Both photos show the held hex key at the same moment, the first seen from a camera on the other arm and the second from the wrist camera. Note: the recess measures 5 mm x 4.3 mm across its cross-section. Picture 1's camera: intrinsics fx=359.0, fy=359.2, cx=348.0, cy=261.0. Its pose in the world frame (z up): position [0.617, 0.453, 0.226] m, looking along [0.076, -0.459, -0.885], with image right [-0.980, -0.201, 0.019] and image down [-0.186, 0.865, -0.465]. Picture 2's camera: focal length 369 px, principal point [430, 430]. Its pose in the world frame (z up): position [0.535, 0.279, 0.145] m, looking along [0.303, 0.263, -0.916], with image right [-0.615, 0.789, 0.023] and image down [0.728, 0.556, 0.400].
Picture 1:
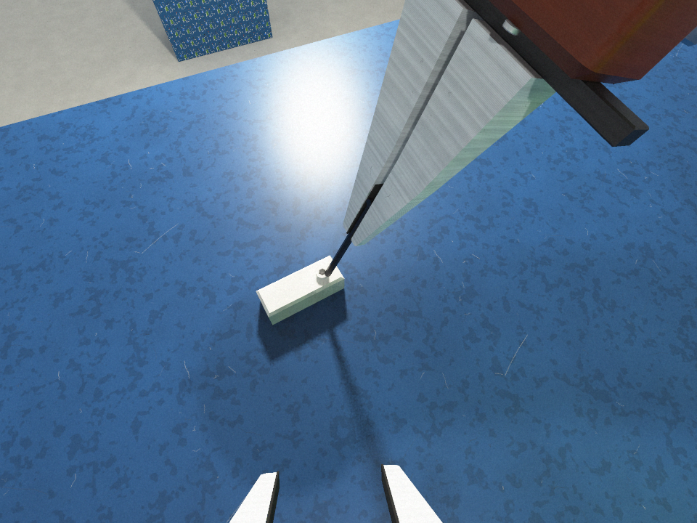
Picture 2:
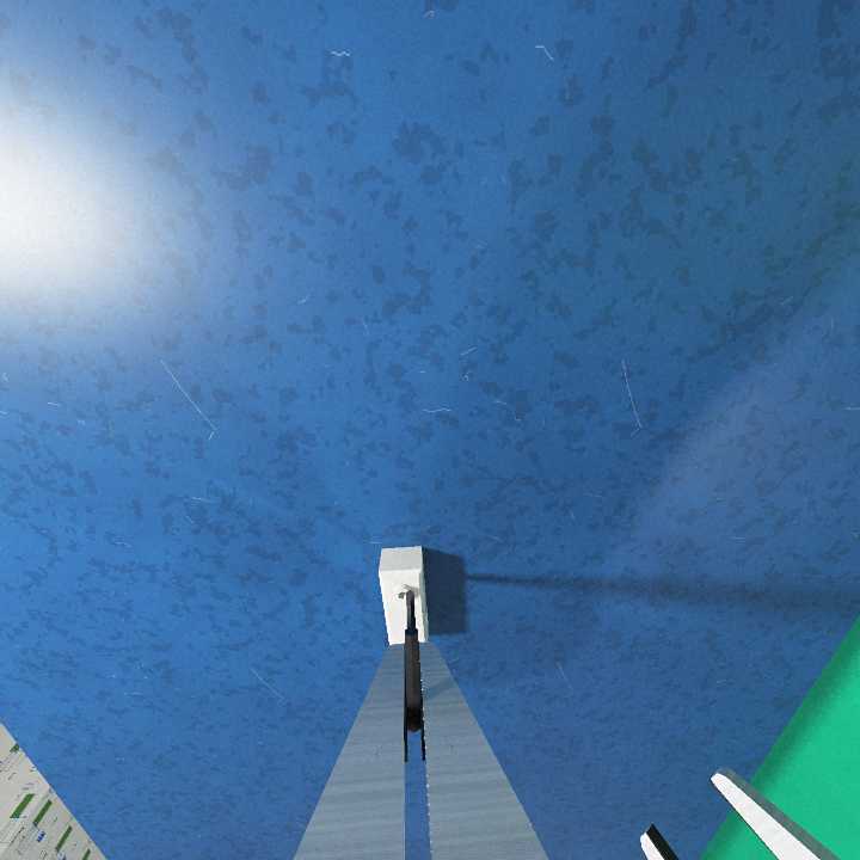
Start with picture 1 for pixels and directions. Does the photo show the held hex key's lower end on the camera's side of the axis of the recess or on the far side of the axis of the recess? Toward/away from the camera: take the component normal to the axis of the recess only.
camera's side
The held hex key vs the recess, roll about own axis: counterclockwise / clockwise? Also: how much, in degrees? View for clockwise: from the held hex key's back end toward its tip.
Unclear from this view: probably between 8° clockwise and 29° counterclockwise. I'd look again from closer, or from another side.
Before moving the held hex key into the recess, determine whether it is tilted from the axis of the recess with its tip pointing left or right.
left
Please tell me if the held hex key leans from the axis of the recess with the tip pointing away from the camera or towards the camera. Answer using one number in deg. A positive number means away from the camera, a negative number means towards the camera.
-5
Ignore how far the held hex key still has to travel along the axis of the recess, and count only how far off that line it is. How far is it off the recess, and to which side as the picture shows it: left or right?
3.0 mm to the right
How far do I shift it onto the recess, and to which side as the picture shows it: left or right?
3.0 mm to the left
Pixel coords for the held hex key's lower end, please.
[327, 274]
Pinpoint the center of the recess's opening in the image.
[322, 271]
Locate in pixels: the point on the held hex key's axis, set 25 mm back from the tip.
[340, 252]
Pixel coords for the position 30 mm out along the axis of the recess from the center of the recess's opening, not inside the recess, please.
[319, 248]
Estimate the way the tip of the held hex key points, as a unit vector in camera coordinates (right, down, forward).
[-0.36, 0.54, 0.76]
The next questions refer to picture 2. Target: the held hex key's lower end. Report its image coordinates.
[410, 593]
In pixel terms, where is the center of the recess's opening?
[402, 595]
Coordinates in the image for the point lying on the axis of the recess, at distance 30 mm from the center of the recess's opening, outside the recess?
[399, 658]
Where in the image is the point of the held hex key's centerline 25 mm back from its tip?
[411, 625]
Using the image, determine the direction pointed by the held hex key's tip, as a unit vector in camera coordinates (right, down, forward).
[-0.07, -0.04, 1.00]
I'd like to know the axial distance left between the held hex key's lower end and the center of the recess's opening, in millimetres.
0.8
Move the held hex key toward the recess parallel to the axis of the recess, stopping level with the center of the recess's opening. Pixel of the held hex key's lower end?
[410, 592]
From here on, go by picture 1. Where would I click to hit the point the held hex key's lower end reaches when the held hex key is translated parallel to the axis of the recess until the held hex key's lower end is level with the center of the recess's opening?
[327, 275]
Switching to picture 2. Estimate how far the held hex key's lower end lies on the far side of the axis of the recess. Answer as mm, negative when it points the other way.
-2.1
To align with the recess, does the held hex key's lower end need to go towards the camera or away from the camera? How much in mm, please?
2.1 mm away
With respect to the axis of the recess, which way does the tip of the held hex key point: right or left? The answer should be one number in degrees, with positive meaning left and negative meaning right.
1
